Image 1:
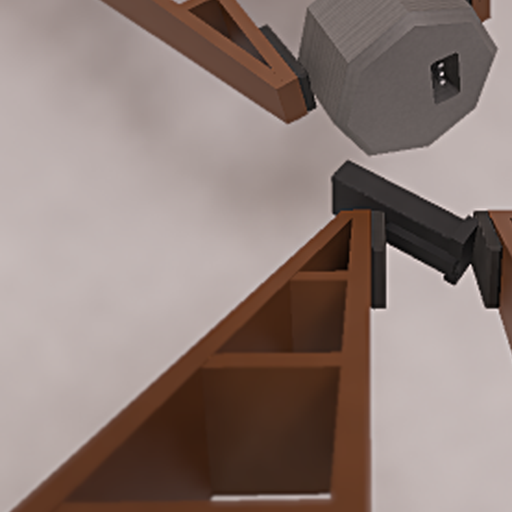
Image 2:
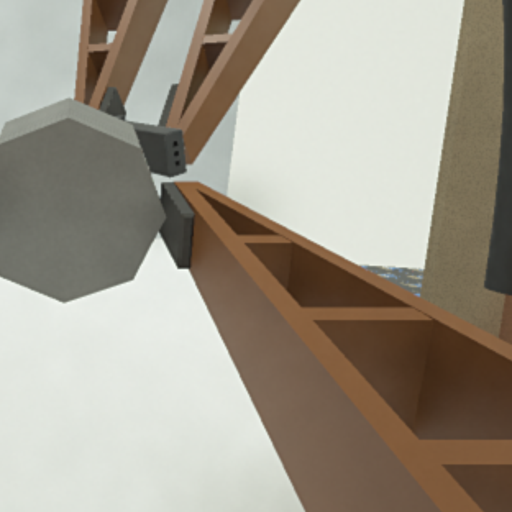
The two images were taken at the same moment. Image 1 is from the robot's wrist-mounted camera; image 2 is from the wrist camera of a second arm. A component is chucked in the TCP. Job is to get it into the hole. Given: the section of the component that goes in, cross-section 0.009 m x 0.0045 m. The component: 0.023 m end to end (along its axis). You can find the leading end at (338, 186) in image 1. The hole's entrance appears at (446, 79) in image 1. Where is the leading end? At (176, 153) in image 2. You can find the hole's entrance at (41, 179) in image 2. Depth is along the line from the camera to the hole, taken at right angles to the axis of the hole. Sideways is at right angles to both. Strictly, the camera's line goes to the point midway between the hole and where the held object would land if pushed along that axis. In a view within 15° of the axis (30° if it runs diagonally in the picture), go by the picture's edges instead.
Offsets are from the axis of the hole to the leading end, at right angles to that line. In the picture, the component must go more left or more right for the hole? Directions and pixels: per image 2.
More left

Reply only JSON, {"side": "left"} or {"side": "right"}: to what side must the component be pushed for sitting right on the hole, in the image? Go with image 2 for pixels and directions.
{"side": "left"}

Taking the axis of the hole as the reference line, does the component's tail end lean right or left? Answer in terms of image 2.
Left

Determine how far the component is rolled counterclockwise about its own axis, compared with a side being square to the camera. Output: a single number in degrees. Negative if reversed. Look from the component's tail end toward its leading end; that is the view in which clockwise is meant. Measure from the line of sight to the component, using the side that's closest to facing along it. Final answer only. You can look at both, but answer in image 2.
-23

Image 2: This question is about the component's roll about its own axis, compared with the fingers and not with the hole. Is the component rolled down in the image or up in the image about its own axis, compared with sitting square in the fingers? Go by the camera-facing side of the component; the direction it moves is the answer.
Down

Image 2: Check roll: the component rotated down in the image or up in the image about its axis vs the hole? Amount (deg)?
9 deg down

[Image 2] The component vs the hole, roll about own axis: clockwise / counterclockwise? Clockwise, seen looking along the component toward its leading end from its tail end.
Clockwise
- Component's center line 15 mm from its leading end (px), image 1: (422, 230)
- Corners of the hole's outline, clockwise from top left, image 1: (430, 64), (458, 51), (460, 93), (434, 105)
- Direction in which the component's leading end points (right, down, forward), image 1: [-0.85, -0.45, 0.28]
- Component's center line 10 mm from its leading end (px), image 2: (146, 147)
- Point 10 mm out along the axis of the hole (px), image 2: (44, 164)
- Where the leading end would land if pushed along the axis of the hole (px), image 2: (185, 172)
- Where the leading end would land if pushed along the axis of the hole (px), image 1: (305, 134)

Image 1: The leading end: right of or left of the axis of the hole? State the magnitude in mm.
24.0 mm left

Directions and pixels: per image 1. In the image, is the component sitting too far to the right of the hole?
No
